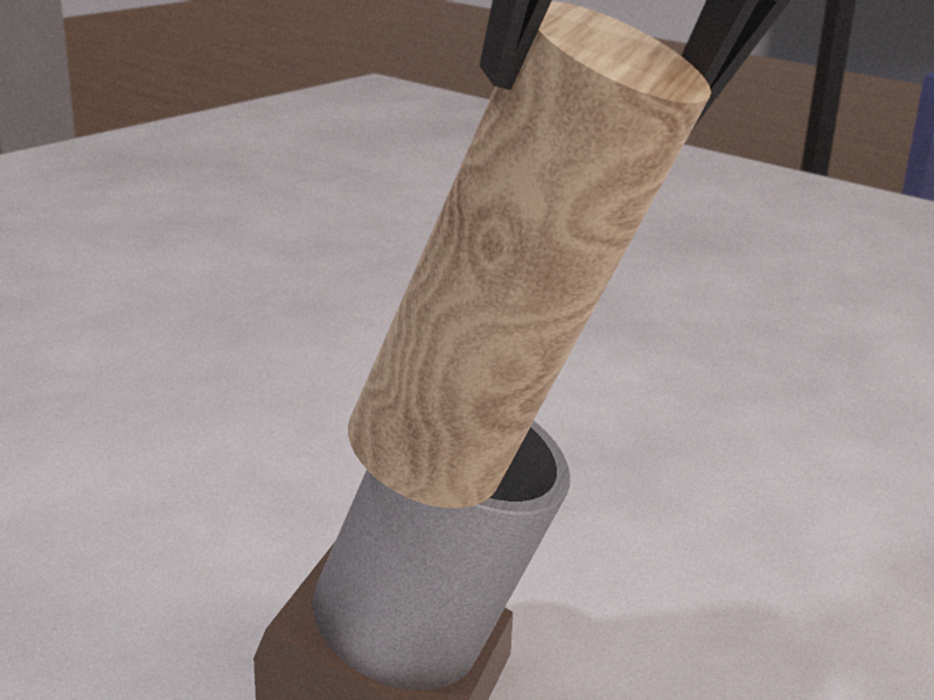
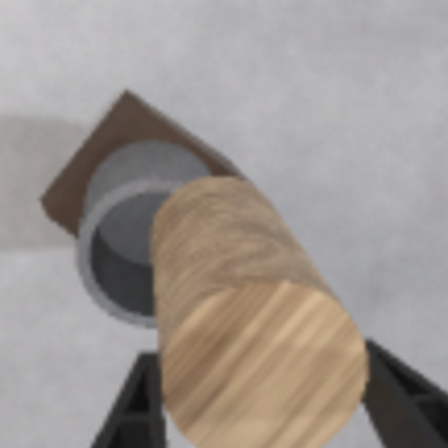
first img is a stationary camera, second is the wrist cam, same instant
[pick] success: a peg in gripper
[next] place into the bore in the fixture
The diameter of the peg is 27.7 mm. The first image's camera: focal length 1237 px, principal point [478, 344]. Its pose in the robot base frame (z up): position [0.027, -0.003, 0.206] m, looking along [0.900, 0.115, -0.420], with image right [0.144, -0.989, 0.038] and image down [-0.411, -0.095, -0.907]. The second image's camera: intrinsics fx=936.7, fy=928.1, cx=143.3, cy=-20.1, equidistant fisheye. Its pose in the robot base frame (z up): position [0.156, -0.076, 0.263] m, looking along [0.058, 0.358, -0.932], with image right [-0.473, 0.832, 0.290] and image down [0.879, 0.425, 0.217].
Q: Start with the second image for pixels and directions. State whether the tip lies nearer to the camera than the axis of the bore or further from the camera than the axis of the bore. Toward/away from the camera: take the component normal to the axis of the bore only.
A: Nearer
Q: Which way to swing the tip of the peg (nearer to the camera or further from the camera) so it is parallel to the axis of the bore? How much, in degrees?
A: Nearer, 2 deg
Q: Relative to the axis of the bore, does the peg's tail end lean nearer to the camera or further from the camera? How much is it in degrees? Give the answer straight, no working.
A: Nearer, 2 deg
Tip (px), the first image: [425, 449]
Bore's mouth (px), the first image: [482, 445]
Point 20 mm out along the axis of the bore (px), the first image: [526, 356]
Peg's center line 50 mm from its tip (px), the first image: [544, 205]
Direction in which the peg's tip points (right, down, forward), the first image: [-0.38, 0.77, 0.51]
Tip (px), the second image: [216, 239]
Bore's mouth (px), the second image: [157, 255]
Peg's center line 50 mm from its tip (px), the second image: [243, 315]
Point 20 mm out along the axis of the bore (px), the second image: [159, 285]
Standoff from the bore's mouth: 0.6 mm
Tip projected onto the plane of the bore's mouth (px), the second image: [216, 238]
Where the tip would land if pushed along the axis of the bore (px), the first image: [423, 452]
